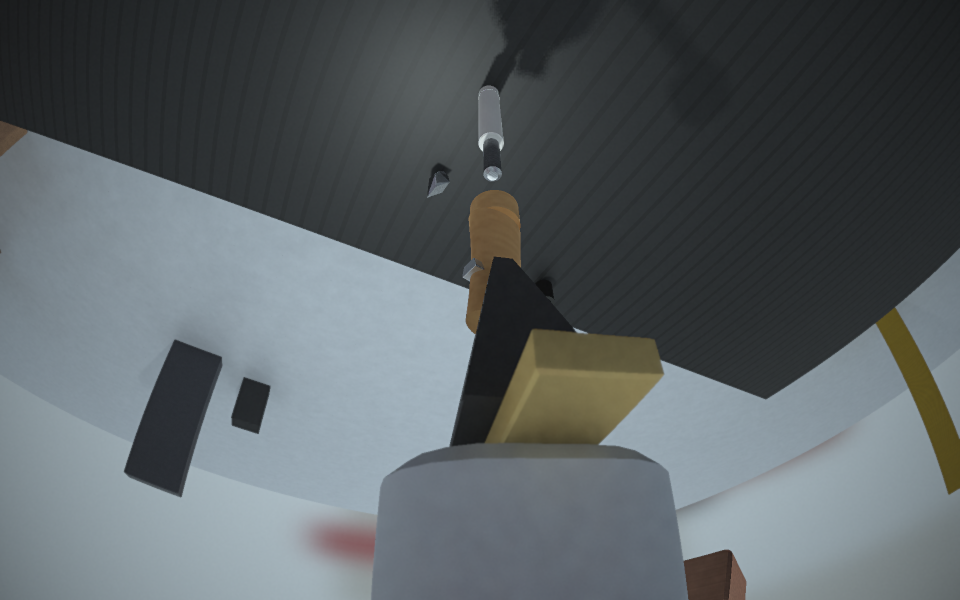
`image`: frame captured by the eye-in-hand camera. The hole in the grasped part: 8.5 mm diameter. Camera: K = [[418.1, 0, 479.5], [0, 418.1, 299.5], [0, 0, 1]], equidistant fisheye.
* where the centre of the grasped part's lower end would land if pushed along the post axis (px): [492, 175]
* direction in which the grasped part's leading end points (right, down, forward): [0.00, -0.75, 0.66]
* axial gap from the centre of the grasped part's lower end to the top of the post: 2.5 cm

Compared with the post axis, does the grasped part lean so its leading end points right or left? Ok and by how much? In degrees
0°

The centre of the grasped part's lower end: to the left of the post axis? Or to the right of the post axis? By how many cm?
0.0 cm
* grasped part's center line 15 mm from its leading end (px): [495, 234]
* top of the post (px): [492, 175]
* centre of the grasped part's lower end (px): [494, 209]
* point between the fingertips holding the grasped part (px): [496, 284]
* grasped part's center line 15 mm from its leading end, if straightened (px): [495, 234]
